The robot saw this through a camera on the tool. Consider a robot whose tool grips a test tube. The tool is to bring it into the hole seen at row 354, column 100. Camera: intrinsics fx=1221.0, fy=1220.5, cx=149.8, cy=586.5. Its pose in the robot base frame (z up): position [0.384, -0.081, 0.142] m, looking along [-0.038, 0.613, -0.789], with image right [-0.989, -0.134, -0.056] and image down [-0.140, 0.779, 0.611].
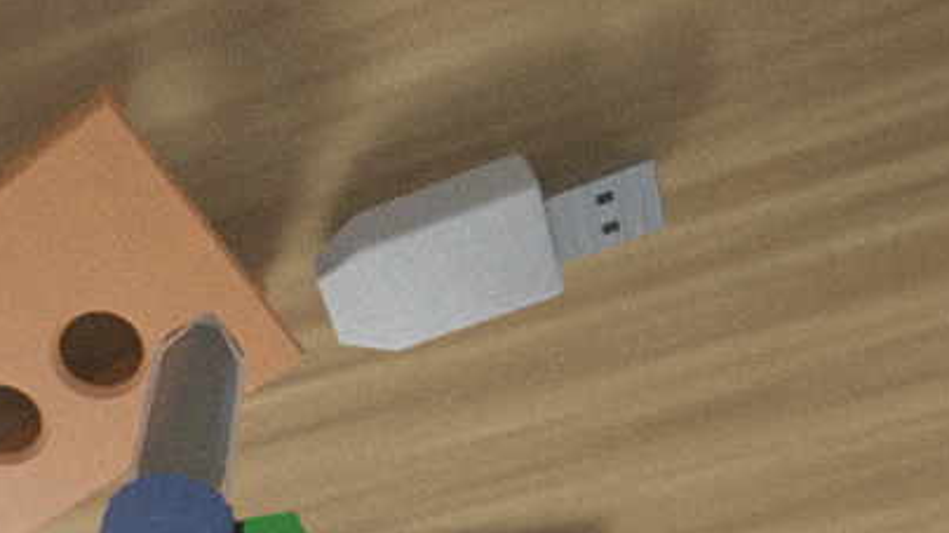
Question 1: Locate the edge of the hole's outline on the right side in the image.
(143,359)
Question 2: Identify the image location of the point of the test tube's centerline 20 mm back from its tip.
(186,440)
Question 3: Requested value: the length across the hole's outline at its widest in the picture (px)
87 px
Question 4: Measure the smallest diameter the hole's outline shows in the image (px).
77 px
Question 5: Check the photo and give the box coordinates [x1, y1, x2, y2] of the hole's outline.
[57, 313, 143, 392]
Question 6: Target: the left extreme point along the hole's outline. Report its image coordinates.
(57,348)
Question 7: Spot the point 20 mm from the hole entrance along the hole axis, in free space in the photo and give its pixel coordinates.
(82,447)
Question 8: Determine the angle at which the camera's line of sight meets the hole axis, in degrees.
27°
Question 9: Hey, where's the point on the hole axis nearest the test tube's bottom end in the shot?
(90,404)
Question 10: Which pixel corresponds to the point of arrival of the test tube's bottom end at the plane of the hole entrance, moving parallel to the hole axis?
(210,273)
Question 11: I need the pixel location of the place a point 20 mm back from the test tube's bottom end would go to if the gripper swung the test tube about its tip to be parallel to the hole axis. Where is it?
(203,422)
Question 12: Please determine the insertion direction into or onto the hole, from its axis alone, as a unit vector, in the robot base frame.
[0.00, 0.00, -1.00]
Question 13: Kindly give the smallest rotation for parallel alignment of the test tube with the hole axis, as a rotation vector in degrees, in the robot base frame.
[6, -3, 0]
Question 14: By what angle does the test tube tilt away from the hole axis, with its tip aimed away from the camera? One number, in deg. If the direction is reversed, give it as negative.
-6
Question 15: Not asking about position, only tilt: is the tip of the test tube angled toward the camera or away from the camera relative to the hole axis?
toward
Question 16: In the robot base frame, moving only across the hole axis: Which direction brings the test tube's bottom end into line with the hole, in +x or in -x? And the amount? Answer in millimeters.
+x, 11 mm
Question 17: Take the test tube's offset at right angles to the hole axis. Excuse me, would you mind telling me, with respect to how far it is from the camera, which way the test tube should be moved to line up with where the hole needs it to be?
Farther from the camera
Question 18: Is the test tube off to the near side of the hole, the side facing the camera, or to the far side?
near
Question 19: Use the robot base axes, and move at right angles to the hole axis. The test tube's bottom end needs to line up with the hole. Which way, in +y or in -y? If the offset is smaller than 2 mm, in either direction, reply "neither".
+y
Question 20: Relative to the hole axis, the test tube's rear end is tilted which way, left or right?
left
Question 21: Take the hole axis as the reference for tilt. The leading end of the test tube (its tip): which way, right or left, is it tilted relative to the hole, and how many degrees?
Right, 4°
